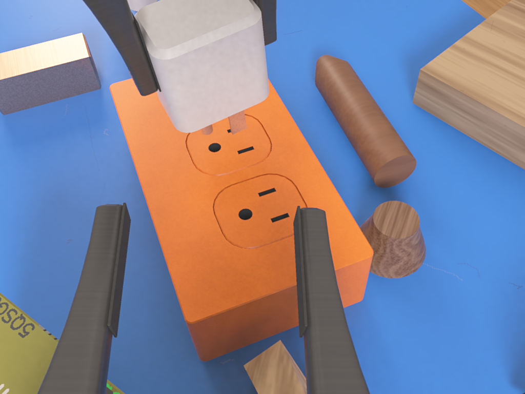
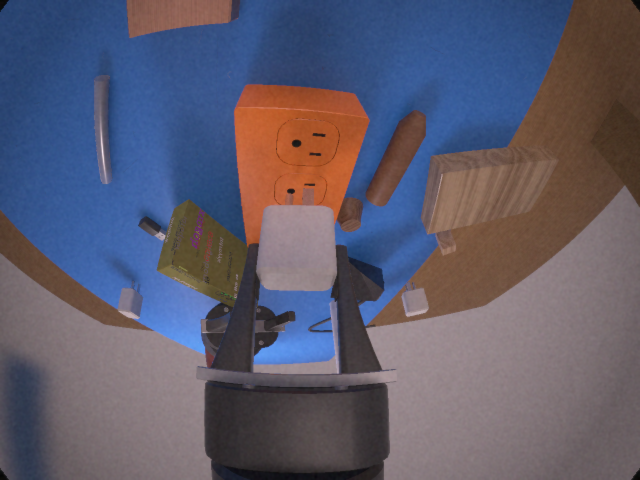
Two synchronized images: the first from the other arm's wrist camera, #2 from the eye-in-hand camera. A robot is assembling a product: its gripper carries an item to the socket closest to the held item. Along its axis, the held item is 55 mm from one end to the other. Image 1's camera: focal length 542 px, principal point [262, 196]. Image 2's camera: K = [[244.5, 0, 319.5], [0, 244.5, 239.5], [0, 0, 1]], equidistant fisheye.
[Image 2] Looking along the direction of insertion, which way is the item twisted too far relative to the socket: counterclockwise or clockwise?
counterclockwise
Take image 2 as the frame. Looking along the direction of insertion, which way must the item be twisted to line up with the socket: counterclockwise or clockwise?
clockwise
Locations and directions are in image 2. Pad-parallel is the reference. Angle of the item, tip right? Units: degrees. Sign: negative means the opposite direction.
0
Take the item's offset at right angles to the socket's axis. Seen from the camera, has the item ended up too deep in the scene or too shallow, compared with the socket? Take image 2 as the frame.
Too shallow
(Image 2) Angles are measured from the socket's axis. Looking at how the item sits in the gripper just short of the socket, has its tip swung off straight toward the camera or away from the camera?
Its tip has swung 3° toward the camera.
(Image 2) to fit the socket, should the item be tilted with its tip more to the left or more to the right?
left
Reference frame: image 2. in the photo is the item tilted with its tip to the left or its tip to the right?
right
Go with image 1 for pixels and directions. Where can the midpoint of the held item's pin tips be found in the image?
[220, 125]
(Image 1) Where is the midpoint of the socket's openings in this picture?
[228, 143]
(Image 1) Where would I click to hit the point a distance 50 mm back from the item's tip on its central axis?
[197, 23]
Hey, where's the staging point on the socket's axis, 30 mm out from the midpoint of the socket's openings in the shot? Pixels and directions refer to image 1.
[220, 86]
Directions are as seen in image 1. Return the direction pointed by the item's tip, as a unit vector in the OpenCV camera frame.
[0.08, 0.54, 0.84]
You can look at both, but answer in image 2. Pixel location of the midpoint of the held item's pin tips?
[299, 195]
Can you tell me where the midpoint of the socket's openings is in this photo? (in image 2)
[300, 191]
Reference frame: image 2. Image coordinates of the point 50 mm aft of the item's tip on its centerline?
[296, 273]
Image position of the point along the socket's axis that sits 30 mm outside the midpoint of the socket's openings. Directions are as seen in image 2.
[302, 229]
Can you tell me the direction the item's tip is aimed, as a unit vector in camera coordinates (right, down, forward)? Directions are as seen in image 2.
[-0.02, -0.86, 0.51]
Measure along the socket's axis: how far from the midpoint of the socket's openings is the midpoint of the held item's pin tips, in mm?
7 mm
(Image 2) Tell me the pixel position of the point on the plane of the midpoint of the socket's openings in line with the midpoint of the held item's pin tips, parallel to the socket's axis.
[298, 187]
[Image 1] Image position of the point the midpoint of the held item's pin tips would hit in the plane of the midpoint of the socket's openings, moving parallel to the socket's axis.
[222, 138]
